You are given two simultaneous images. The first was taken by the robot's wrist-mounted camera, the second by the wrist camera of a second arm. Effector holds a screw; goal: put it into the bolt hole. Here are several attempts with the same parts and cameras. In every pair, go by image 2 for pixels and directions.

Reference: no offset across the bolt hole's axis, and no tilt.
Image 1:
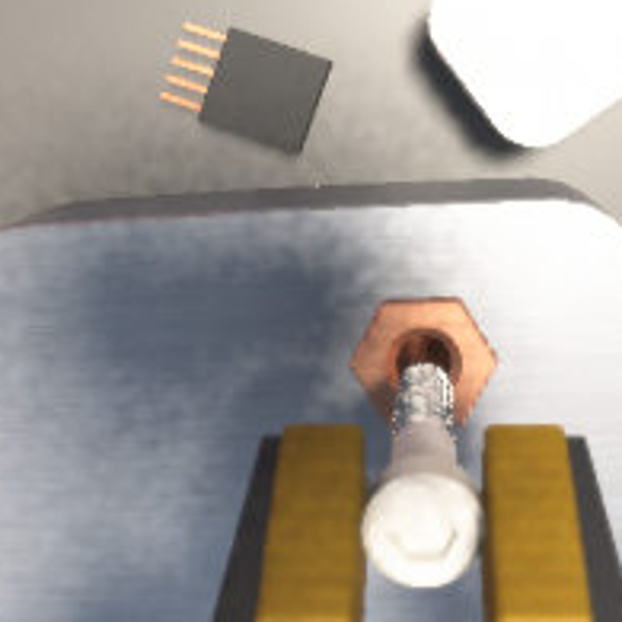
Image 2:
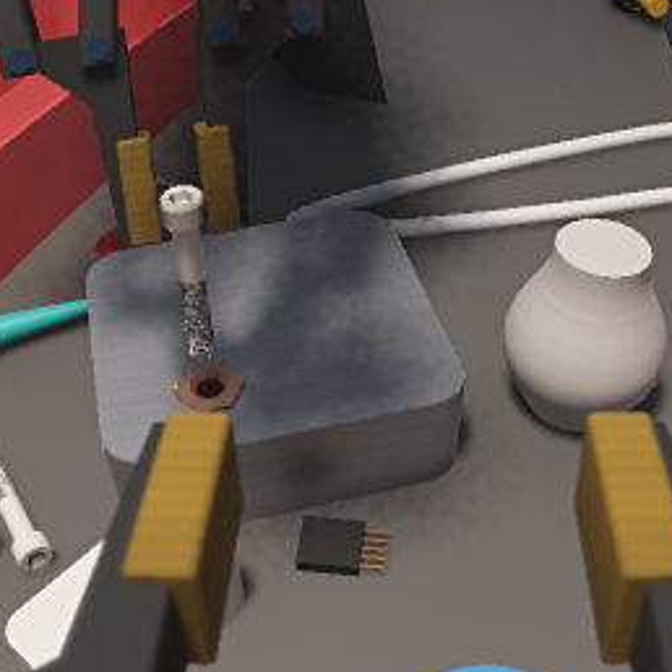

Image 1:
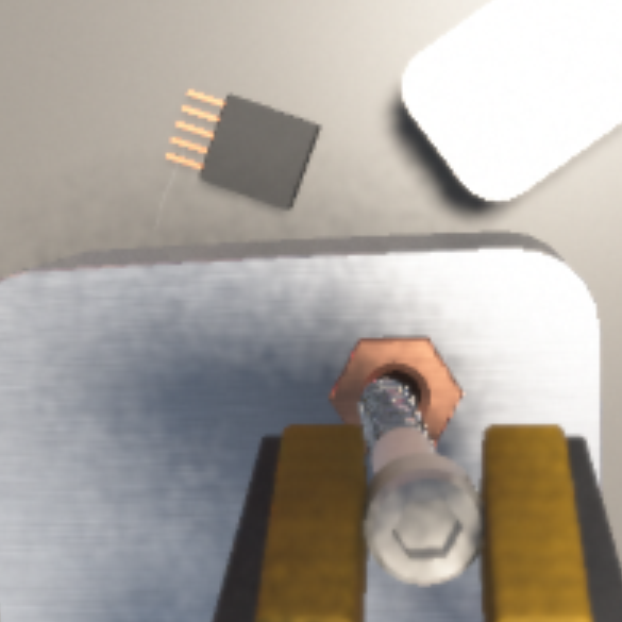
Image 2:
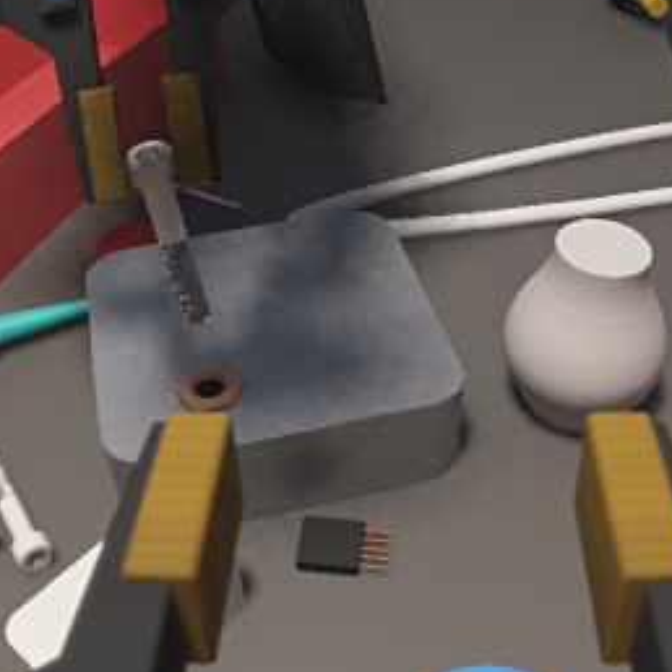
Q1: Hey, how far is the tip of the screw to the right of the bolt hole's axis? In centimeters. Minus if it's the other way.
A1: 0.00
